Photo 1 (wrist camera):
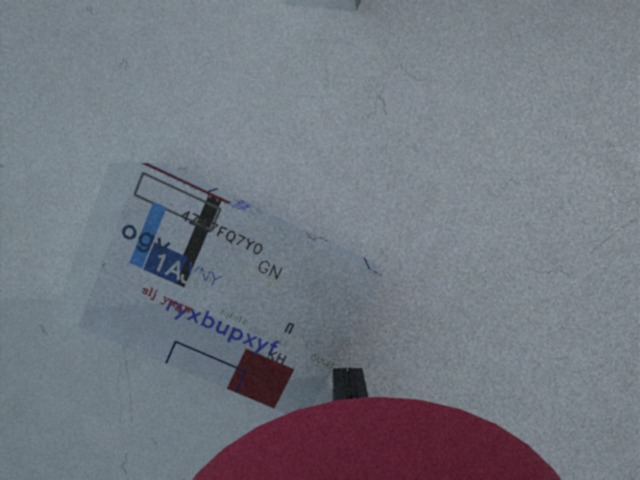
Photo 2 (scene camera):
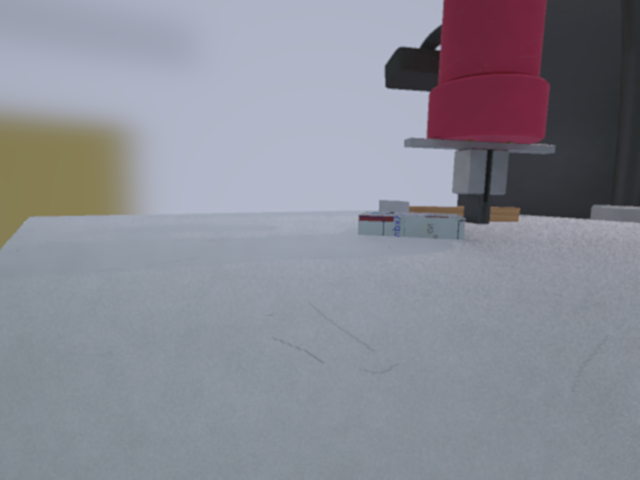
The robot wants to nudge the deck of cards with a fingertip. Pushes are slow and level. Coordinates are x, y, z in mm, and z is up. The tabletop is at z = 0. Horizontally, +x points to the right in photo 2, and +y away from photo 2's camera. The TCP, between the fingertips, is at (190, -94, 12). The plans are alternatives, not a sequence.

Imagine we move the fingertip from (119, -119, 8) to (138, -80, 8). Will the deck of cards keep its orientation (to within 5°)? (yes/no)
yes

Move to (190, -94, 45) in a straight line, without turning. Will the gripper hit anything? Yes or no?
No

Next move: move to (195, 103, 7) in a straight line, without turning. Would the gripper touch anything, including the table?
Yes.
